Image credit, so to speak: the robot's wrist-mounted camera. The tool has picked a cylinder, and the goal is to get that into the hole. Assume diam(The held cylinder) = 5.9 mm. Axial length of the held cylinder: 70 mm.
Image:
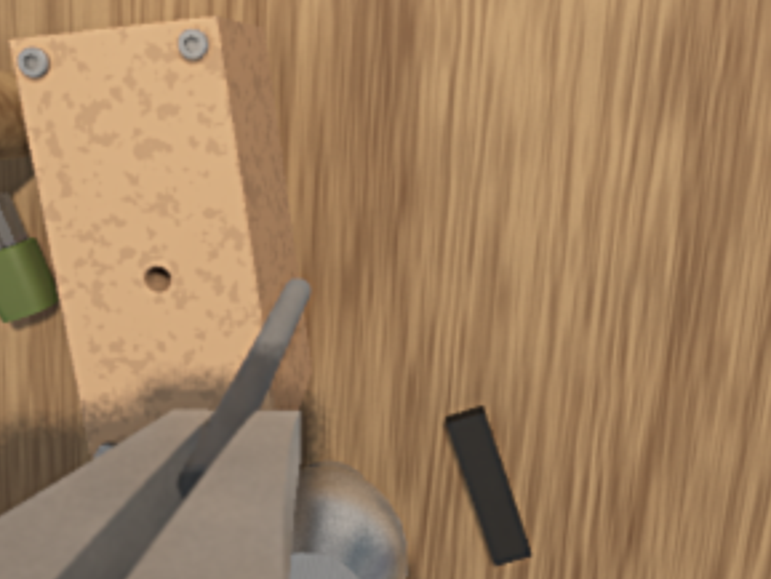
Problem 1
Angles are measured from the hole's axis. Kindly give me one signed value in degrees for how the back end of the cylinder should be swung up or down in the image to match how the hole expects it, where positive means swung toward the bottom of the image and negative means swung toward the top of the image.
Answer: -2°
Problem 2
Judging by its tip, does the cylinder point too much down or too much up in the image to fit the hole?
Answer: up
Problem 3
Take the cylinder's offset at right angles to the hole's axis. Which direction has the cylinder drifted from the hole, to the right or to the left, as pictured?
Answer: It has drifted to the right.
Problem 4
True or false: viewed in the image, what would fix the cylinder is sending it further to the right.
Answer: False
